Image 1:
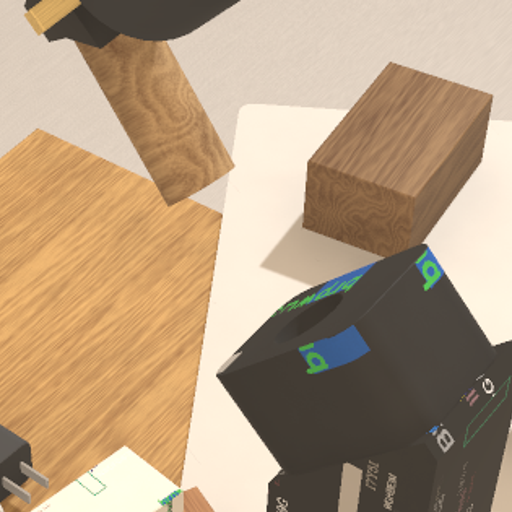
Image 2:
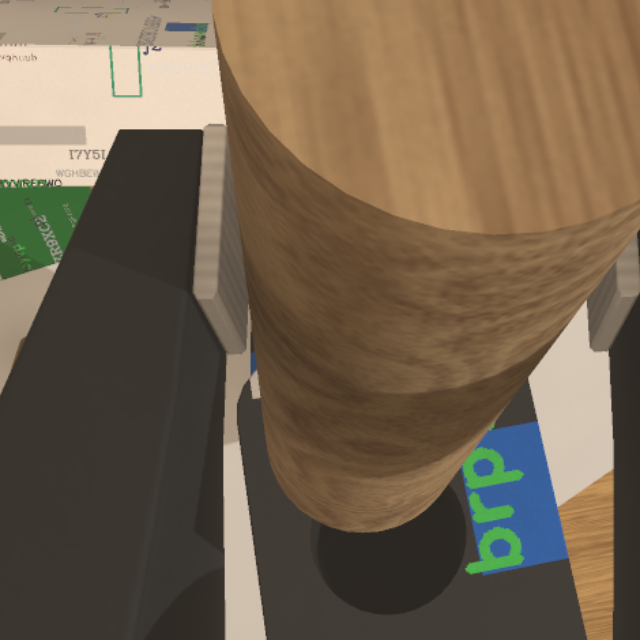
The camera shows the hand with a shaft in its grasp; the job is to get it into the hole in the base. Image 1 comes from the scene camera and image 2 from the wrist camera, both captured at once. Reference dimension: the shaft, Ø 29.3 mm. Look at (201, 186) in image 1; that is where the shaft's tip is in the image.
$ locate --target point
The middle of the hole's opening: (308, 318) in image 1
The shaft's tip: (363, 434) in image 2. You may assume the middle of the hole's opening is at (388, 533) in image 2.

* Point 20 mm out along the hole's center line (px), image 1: (279, 276)
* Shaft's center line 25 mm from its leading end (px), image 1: (168, 126)
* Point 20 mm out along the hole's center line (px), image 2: (385, 519)
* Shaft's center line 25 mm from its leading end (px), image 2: (374, 395)
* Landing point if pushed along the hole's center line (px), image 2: (378, 500)
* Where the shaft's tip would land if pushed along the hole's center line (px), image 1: (295, 324)

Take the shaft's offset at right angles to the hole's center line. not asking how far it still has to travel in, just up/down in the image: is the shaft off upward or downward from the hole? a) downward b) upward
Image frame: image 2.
b

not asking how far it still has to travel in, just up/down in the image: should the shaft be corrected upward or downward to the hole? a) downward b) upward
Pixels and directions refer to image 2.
a

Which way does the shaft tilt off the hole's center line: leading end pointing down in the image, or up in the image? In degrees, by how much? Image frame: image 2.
0°

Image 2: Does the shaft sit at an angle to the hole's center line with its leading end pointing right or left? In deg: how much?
6° left

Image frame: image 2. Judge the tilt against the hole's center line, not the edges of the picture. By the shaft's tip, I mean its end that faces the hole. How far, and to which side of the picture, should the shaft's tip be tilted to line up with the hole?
6° to the right

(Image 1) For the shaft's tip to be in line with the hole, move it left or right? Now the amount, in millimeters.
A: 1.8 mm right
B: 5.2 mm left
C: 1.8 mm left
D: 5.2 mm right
D

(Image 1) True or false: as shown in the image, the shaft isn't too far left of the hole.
False
